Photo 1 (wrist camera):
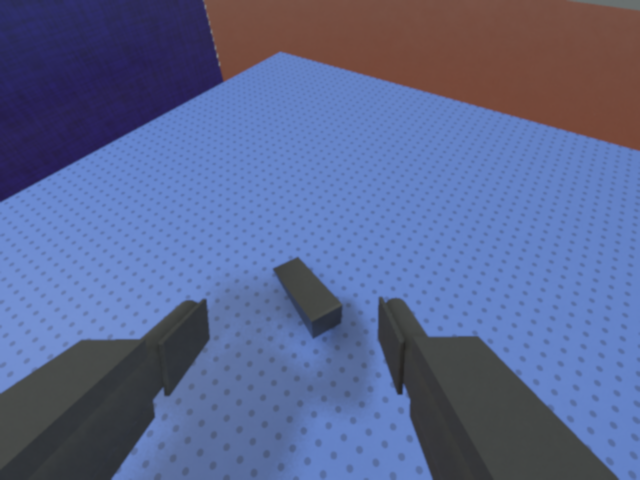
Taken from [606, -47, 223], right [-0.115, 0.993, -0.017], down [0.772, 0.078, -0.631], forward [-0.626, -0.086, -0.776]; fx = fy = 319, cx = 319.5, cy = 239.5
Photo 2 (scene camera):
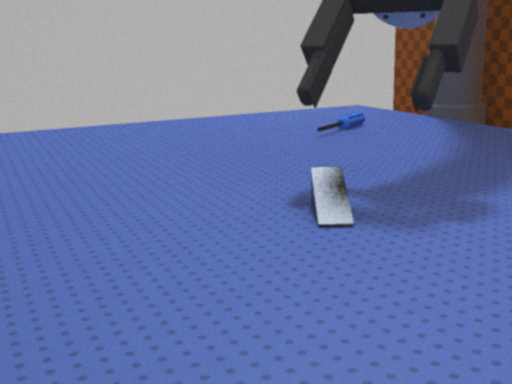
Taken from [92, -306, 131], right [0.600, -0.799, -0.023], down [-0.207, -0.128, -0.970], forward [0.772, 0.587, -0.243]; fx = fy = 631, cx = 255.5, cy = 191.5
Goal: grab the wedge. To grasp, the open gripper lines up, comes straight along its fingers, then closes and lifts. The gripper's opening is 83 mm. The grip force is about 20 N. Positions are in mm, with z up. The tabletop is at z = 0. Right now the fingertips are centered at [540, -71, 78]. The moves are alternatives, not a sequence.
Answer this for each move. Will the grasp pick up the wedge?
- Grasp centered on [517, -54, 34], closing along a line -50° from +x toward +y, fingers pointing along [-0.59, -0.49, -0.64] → No
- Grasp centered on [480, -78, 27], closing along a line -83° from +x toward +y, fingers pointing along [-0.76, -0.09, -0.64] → No
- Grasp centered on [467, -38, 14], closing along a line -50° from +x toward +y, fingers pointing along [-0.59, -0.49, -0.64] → No
